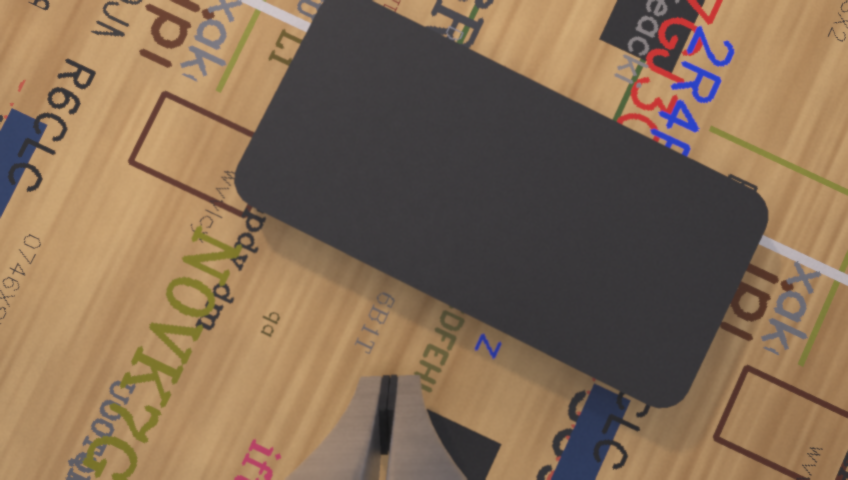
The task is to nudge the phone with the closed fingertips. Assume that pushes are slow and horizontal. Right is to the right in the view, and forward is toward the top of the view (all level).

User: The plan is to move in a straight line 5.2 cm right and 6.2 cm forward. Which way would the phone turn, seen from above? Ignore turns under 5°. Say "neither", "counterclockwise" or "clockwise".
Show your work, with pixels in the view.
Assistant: The push goes from (391, 395) to (558, 193).
In the view, it goes mostly up.
The center of mass is at (499, 198).
The push's line passes right of the center of mass.
Pushing up, right of the center of mass, turns it counterclockwise.
Answer: counterclockwise
